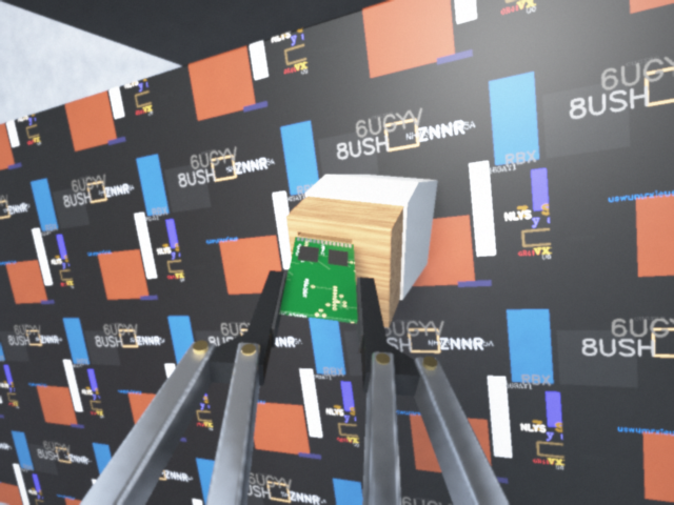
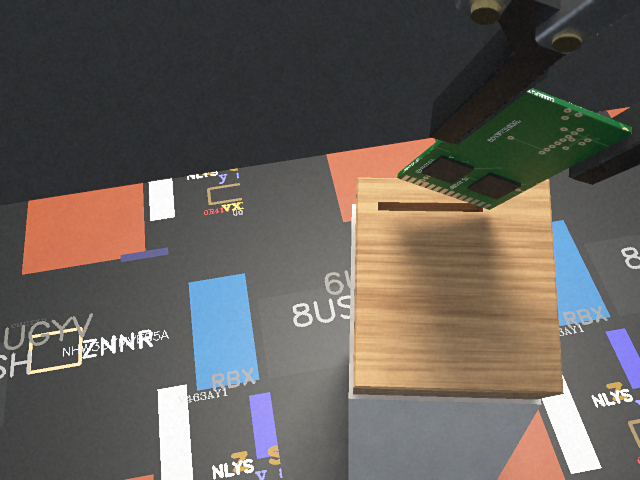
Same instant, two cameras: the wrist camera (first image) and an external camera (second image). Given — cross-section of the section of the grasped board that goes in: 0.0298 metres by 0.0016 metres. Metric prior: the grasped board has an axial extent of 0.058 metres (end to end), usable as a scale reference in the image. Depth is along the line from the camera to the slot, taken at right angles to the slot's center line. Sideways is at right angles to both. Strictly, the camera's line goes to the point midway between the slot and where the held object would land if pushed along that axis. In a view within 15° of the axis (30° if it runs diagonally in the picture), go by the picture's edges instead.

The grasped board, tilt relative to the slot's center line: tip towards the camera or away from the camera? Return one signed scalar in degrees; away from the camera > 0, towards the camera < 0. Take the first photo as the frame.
12
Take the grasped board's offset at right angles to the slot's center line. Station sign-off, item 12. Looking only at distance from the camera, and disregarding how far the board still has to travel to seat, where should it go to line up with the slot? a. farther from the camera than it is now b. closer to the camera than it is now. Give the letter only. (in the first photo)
a
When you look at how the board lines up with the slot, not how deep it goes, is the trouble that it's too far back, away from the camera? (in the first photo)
No
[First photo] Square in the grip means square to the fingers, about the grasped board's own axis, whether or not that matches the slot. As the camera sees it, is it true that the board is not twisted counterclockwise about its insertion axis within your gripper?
Yes
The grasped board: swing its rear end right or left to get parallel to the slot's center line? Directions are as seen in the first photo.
left
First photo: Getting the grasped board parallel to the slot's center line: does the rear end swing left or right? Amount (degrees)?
16° left
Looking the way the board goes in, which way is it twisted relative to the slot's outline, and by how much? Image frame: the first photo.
Clockwise, 11°
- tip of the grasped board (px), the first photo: x=324, y=241
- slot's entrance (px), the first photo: x=324, y=237
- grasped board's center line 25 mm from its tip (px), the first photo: x=322, y=268
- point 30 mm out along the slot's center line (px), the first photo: x=300, y=267
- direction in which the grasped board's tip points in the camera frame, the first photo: [0.02, -0.52, 0.85]
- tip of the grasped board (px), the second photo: x=444, y=192
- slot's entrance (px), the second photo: x=430, y=206
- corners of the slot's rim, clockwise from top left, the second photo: x=377, y=201, x=482, y=203, x=482, y=212, x=377, y=210
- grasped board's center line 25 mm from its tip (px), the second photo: x=489, y=162
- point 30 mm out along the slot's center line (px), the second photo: x=442, y=169
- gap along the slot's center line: 7.4 mm
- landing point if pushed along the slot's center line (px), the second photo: x=440, y=200
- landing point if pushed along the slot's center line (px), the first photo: x=329, y=234
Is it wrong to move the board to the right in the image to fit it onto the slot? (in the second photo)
Yes
